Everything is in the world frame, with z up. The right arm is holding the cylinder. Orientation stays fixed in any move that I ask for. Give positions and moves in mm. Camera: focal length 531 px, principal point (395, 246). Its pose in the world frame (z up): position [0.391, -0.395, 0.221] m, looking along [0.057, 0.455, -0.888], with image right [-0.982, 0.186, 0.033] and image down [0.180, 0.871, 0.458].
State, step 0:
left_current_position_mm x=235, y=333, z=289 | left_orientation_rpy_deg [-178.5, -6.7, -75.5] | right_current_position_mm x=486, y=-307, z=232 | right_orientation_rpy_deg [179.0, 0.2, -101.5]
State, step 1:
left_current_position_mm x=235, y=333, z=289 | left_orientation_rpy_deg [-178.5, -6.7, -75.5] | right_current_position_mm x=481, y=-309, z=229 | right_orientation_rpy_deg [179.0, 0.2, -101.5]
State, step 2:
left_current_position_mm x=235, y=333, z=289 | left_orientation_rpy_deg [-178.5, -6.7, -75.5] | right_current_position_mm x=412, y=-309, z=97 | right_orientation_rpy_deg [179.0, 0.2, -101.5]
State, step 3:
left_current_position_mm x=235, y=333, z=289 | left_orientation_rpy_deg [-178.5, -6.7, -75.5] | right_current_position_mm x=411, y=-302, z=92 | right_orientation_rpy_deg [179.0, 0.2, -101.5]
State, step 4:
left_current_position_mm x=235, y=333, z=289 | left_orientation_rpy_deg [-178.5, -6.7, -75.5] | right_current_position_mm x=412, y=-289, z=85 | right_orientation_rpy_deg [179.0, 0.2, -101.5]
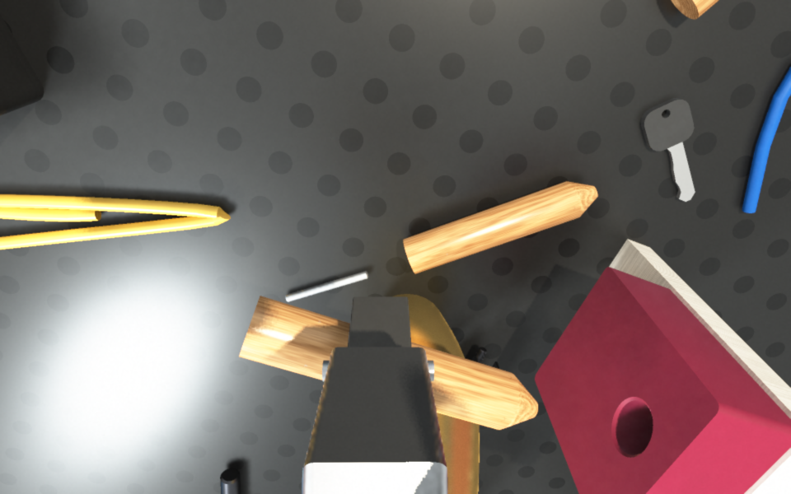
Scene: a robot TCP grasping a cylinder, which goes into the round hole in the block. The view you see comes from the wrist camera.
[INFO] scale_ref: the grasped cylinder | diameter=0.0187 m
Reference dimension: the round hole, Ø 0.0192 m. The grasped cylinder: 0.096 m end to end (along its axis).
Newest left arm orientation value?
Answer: [-178.5, -6.7, -75.5]

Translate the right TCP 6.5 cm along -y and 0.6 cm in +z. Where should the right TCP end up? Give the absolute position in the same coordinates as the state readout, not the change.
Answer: x=412, y=-354, z=91

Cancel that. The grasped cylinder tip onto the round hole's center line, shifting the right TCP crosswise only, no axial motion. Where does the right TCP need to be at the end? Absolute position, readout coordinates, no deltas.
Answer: x=412, y=-289, z=79

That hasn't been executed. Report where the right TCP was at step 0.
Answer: x=486, y=-307, z=232
